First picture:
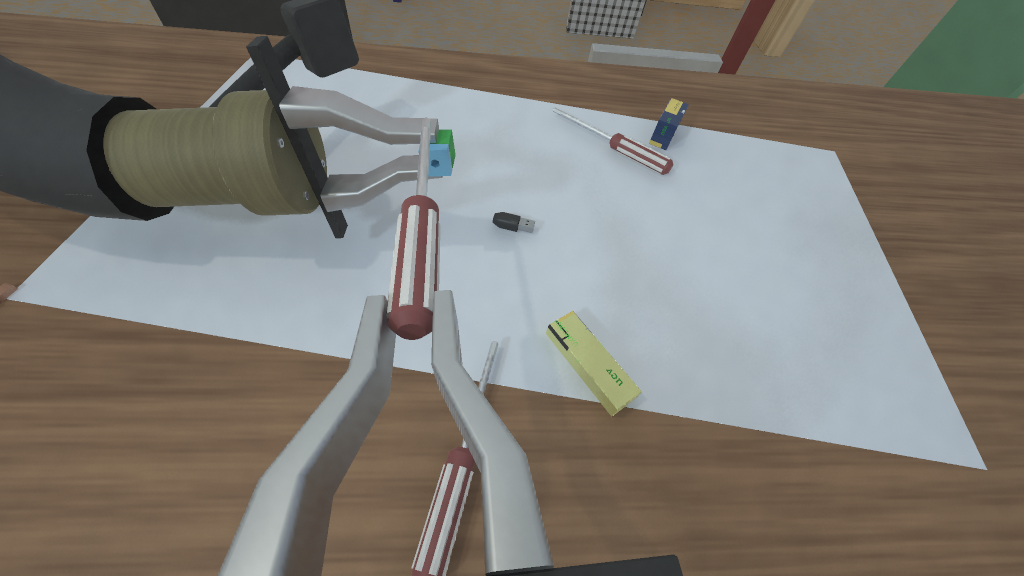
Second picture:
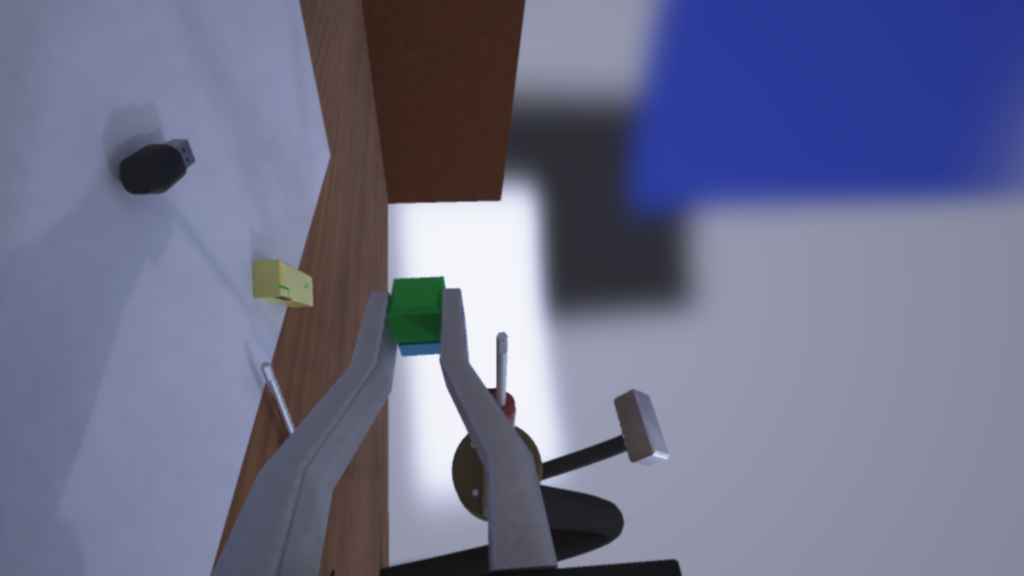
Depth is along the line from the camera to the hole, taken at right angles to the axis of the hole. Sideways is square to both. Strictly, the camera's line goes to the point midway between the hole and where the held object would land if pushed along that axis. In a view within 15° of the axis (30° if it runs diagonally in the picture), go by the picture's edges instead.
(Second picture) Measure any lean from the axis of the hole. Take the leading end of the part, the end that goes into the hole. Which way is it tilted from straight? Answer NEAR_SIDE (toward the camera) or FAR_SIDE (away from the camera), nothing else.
NEAR_SIDE
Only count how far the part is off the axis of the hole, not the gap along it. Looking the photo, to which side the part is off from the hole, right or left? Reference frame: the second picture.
Right
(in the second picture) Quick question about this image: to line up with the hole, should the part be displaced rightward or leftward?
It should be displaced leftward.
